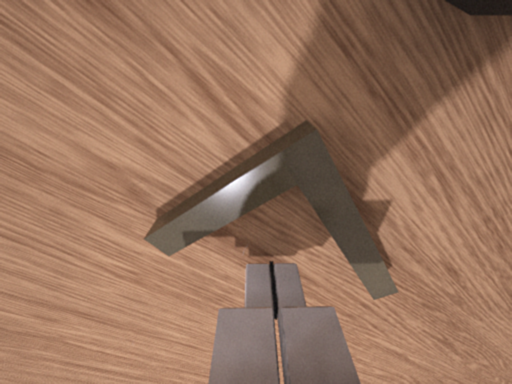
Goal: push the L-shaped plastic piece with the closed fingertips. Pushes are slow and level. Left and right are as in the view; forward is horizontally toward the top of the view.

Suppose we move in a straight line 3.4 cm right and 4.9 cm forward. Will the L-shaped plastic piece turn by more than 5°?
Yes.

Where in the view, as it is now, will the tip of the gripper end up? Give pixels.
[353, 194]

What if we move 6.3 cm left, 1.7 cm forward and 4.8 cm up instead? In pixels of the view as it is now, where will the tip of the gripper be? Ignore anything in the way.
[81, 369]

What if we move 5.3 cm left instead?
[178, 267]

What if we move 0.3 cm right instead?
[275, 266]

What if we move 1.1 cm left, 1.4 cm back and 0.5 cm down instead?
[252, 274]
